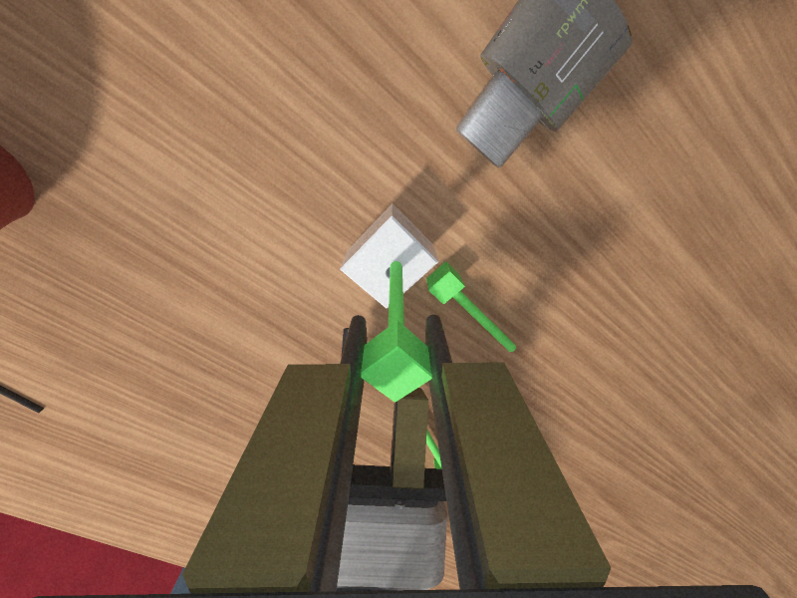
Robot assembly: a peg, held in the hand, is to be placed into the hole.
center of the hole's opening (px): (392, 273)
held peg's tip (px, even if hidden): (396, 265)
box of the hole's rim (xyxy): [385, 267, 398, 278]
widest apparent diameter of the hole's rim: 13 px
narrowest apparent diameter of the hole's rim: 12 px
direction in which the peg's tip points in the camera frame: [-0.01, -0.52, 0.85]
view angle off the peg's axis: 26 degrees
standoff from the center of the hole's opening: 0.3 mm
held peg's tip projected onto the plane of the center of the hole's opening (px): (396, 265)
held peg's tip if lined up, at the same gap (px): (392, 273)

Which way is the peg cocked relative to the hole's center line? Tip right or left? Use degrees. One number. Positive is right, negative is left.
0

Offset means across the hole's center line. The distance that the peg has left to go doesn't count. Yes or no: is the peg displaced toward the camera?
Yes

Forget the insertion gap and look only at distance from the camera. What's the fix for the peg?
Move it away from the camera.

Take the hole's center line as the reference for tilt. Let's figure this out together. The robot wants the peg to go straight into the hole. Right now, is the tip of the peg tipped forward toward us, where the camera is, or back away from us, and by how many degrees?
Forward toward us, 4 degrees.

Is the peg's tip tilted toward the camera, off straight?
Yes.
